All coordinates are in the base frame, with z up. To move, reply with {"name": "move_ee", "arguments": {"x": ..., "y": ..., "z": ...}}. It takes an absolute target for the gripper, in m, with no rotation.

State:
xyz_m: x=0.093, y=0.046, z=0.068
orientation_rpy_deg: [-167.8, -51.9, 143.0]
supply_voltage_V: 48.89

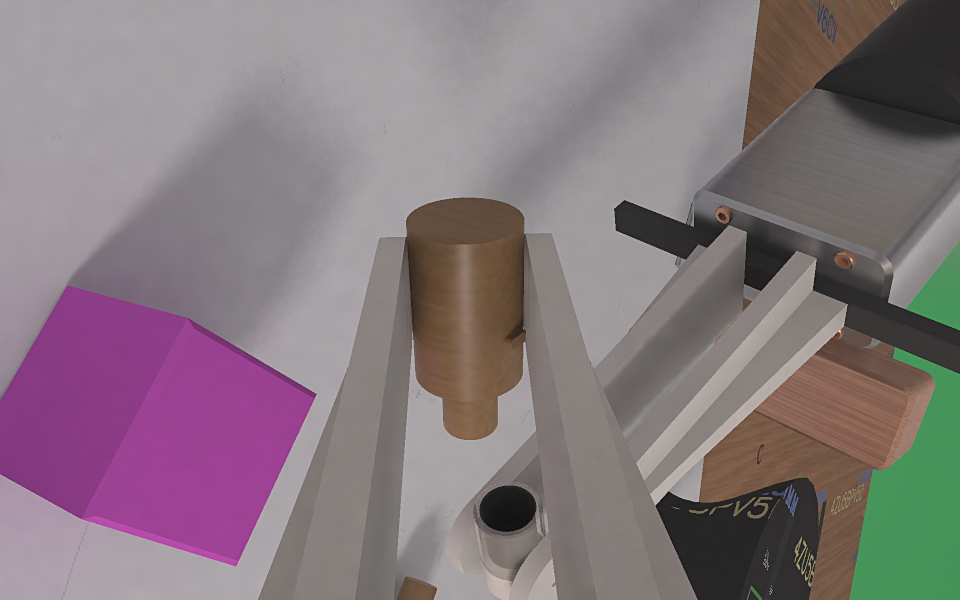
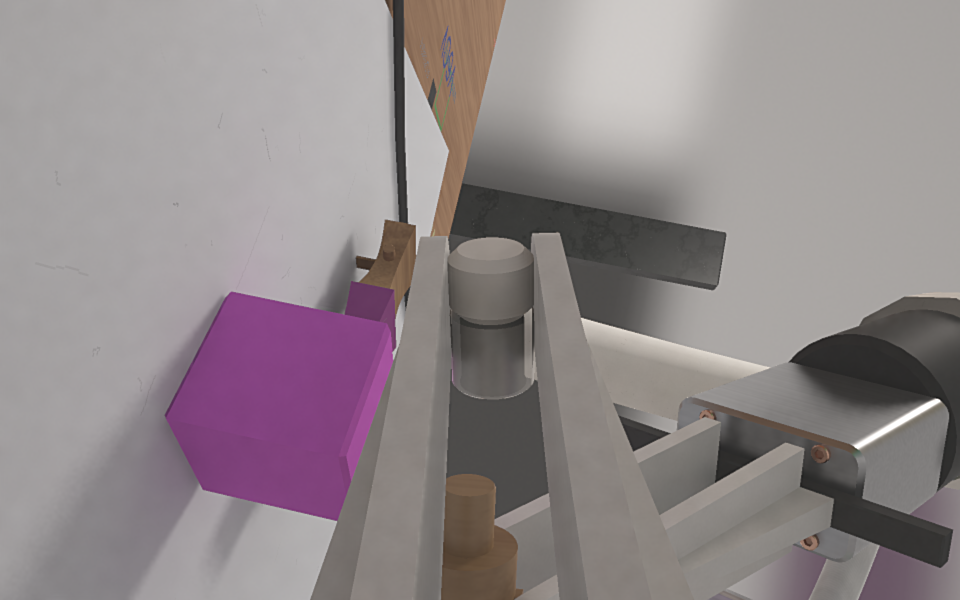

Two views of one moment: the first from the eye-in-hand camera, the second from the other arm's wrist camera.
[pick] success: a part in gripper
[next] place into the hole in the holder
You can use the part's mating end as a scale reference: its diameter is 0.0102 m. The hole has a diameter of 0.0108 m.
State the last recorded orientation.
[-167.8, -51.9, 143.0]

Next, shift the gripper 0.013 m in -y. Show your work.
Now at x=0.093, y=0.046, z=0.068
Move by x=0.000, y=-0.013, z=0.000
x: 0.093 + 0.000 = 0.093
y: 0.046 - 0.013 = 0.033
z: 0.068 + 0.000 = 0.068
=> {"name": "move_ee", "arguments": {"x": 0.093, "y": 0.033, "z": 0.068}}
